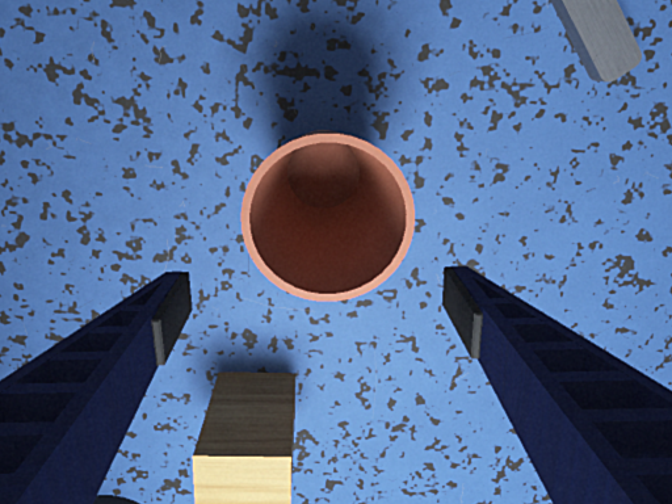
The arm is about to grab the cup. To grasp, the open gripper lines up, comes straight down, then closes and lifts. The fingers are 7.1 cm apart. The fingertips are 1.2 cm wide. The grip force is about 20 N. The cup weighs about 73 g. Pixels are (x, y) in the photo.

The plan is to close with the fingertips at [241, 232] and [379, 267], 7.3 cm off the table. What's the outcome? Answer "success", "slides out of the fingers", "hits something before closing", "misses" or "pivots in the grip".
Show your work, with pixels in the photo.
Way in: clear.
The fingers overlap it by 4.2 cm from their tips.
They meet a corner or a slope.
That's too steep for friction to hold.
Answer: slides out of the fingers
